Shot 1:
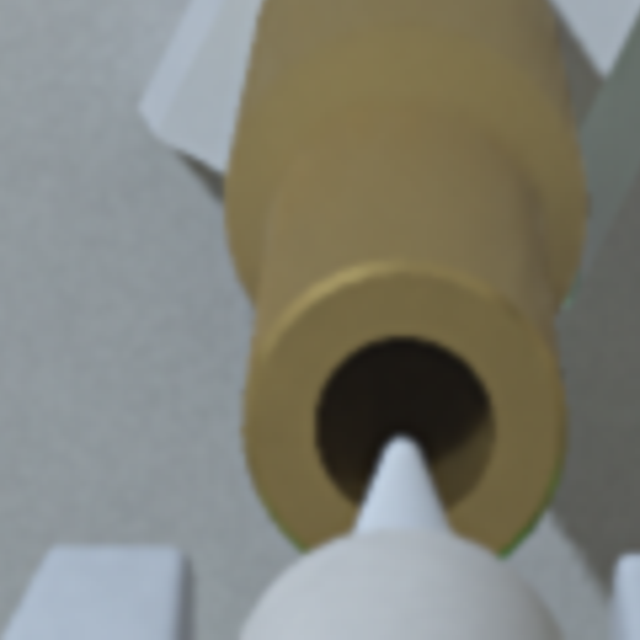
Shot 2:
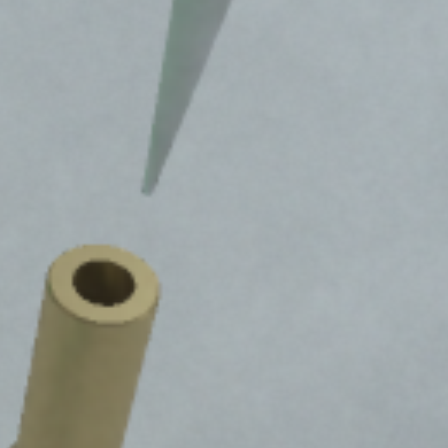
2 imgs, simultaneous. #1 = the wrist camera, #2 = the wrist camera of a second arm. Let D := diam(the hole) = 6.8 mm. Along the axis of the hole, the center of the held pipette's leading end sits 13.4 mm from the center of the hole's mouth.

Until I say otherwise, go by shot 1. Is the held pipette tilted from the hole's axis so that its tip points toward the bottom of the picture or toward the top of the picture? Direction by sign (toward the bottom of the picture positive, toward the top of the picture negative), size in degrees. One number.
2

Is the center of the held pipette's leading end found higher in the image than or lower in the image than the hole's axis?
Higher

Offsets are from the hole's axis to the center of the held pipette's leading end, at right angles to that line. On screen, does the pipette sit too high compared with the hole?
Yes
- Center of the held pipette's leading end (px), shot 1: [402, 457]
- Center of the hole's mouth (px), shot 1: [404, 428]
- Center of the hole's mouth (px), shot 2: [103, 282]
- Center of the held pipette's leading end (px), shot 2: [147, 191]
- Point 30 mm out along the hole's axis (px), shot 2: [150, 67]
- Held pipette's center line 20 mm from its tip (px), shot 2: [191, 38]
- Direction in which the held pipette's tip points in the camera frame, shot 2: [-0.05, 0.64, 0.77]
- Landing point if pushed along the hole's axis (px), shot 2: [126, 281]
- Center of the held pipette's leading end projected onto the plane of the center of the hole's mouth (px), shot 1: [403, 359]

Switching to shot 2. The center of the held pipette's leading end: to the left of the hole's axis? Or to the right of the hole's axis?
Right

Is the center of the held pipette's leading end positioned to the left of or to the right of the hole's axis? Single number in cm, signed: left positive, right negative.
-0.24

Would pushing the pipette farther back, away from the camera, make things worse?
Yes

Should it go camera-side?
Yes.
